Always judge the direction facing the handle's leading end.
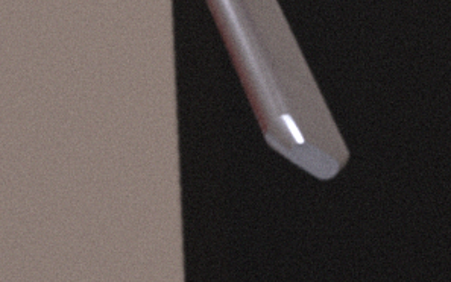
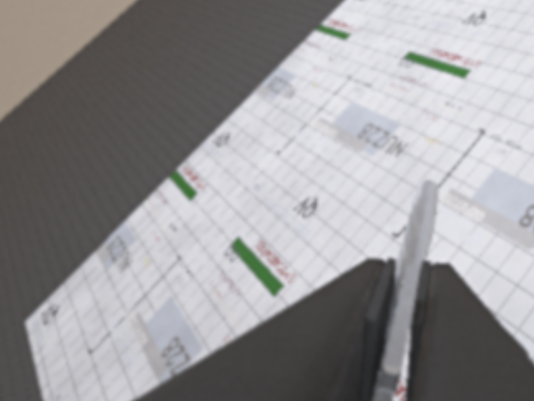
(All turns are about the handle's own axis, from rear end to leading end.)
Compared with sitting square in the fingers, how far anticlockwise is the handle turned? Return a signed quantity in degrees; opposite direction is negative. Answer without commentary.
10
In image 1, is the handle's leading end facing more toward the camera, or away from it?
toward
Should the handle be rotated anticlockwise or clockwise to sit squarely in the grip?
clockwise
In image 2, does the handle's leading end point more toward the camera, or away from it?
away
